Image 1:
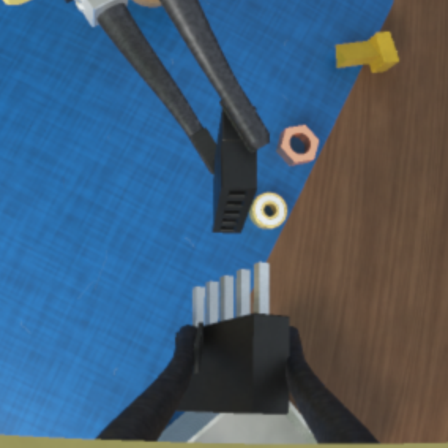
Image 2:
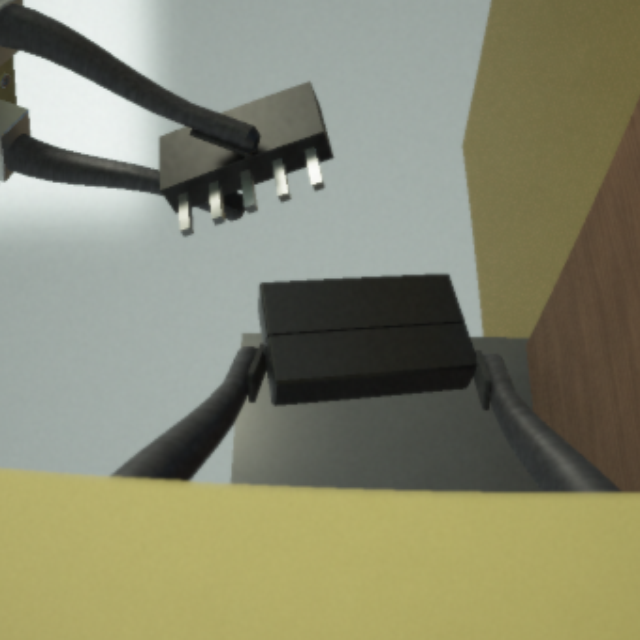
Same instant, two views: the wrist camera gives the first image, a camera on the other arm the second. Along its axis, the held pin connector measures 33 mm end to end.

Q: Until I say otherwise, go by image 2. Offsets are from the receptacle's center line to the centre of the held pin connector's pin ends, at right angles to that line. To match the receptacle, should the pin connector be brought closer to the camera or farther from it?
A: Farther
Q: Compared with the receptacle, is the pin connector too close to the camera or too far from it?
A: Too close
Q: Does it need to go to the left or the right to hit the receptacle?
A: right
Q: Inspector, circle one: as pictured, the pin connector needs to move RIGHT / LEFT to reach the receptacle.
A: Right
